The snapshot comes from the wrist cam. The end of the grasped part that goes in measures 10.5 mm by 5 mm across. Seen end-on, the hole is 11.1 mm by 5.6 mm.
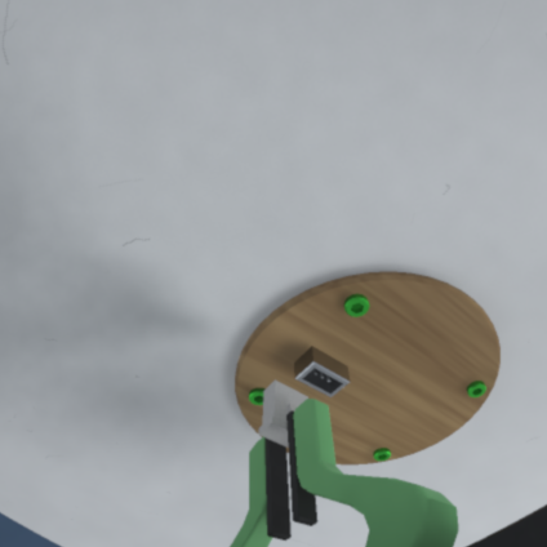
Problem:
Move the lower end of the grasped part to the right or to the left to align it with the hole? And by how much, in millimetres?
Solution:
10 mm right
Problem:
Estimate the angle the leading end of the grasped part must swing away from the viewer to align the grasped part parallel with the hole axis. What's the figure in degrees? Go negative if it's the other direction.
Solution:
-1.6
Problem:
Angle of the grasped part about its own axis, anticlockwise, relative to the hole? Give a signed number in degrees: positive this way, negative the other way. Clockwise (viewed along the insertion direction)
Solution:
1.2
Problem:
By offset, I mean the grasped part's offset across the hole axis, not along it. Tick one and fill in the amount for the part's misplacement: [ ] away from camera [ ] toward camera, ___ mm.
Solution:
Toward camera, 8 mm
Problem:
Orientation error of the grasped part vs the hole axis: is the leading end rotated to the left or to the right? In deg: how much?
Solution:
1.4° right
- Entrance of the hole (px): (322, 381)
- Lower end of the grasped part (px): (286, 393)
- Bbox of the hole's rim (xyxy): [301, 367, 343, 394]
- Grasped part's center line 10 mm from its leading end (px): (286, 422)
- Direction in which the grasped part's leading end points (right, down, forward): [0.04, -0.70, 0.71]
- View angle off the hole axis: 47.1°
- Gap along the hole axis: 11 mm
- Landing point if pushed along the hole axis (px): (285, 363)
